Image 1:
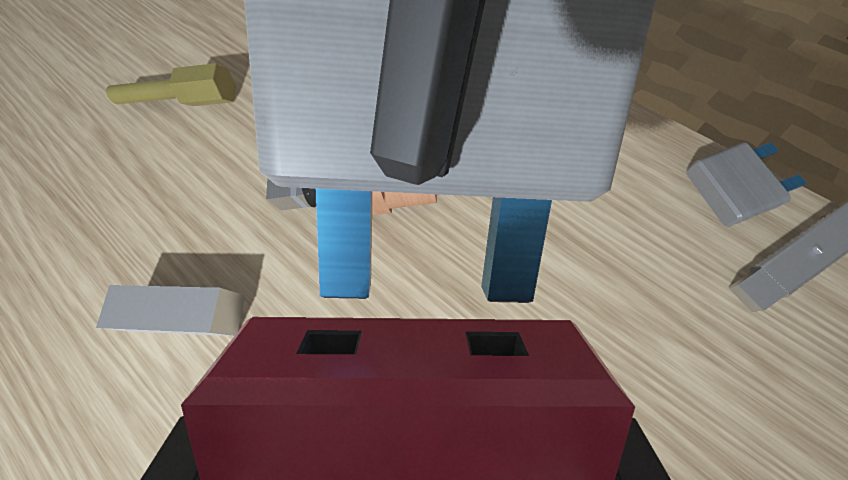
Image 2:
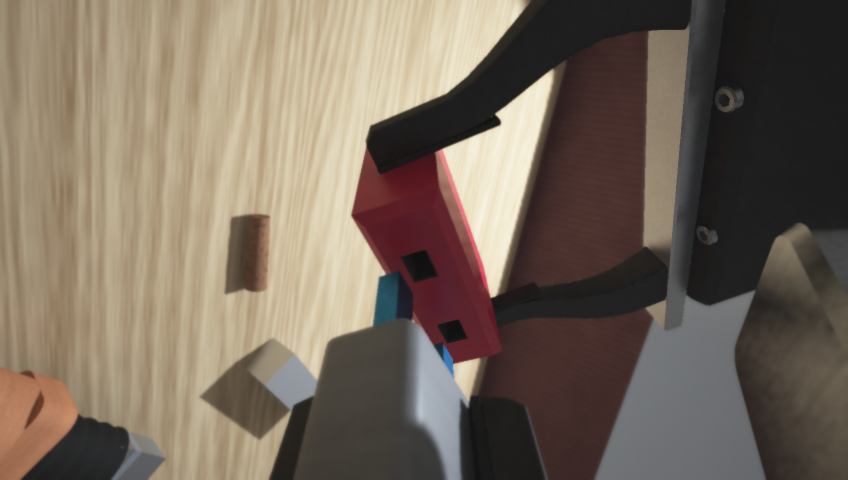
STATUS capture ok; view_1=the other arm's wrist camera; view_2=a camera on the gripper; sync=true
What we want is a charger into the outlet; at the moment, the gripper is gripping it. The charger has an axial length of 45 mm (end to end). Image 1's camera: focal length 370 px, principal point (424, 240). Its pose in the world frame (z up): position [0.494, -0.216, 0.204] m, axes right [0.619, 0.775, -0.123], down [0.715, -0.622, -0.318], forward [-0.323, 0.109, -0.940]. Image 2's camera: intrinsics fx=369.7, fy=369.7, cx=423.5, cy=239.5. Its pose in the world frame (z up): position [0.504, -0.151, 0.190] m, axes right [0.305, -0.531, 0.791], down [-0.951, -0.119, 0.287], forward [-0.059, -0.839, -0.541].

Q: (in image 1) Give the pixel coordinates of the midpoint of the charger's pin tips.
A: (427, 295)
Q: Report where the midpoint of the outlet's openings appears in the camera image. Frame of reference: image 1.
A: (413, 342)
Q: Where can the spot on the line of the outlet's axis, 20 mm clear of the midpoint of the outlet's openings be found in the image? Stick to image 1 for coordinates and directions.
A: (416, 195)
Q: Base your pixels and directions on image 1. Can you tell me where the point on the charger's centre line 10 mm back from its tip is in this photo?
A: (432, 225)
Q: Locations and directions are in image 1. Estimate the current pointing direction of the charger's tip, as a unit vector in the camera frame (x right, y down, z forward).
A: [-0.06, 0.94, 0.34]
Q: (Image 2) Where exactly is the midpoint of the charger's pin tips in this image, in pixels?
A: (419, 320)
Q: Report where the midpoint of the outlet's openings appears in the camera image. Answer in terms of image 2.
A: (437, 301)
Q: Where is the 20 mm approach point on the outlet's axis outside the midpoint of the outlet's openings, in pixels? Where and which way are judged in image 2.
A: (444, 390)
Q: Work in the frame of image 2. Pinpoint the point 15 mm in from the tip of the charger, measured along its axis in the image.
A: (419, 389)
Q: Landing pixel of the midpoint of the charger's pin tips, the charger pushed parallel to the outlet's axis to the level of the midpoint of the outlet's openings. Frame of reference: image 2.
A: (419, 300)
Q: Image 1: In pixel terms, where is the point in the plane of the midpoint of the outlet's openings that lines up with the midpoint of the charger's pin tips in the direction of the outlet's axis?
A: (426, 327)
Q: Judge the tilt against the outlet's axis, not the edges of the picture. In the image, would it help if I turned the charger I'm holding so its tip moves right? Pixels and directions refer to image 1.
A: Yes
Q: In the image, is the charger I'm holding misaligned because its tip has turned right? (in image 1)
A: No
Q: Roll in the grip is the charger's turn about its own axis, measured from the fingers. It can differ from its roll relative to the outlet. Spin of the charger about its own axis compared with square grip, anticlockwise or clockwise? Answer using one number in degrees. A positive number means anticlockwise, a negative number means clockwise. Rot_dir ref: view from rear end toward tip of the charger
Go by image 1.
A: 24.1
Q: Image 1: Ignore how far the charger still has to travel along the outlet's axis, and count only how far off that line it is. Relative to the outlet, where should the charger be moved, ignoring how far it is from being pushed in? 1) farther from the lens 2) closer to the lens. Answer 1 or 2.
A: 2
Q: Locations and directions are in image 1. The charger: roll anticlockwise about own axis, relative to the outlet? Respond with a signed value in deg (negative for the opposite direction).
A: 2.5
